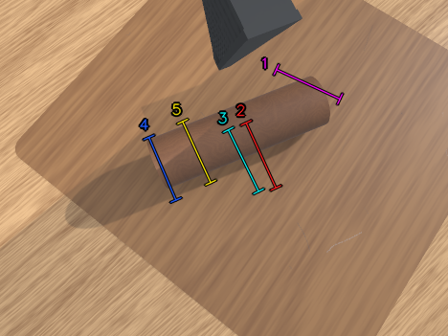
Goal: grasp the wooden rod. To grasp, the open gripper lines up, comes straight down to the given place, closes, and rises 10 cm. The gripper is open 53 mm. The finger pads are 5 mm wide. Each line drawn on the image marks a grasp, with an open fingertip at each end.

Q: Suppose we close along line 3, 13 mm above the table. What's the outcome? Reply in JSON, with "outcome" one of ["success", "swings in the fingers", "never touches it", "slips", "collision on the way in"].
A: {"outcome": "collision on the way in"}
